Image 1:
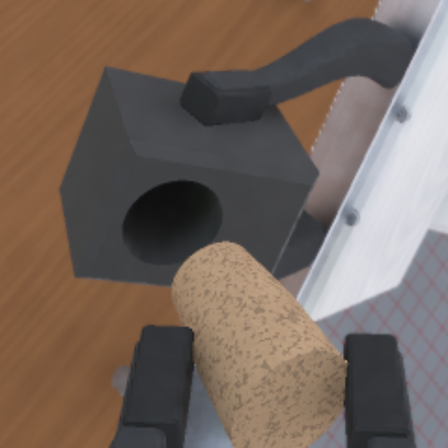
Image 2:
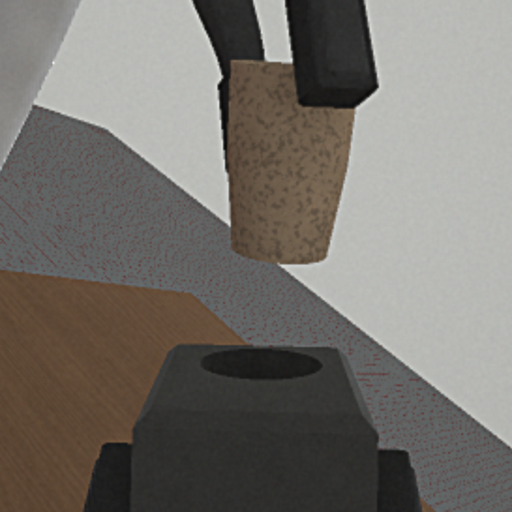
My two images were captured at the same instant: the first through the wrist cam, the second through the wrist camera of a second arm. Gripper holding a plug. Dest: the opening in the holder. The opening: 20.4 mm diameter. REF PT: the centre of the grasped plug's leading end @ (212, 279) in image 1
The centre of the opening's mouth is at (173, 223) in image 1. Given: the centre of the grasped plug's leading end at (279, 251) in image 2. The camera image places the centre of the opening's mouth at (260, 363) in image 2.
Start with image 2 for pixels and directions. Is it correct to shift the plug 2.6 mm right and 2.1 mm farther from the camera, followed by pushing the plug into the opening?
No. That move goes the wrong way. Swing the plug's tail end 3.7° left and 8.0° farther from the camera, pivoting on its leading end. Shift the plug 2.6 mm left and 2.1 mm farther from the camera. Then slide it straight in.
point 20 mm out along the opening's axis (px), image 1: (197, 294)
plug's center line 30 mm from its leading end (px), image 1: (292, 406)
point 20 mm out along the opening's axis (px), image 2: (263, 241)
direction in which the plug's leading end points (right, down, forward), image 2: [-0.09, 0.99, 0.11]
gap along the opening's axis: 18.7 mm
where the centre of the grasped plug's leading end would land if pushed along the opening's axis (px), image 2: (276, 366)
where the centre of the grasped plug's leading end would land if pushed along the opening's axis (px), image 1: (187, 214)
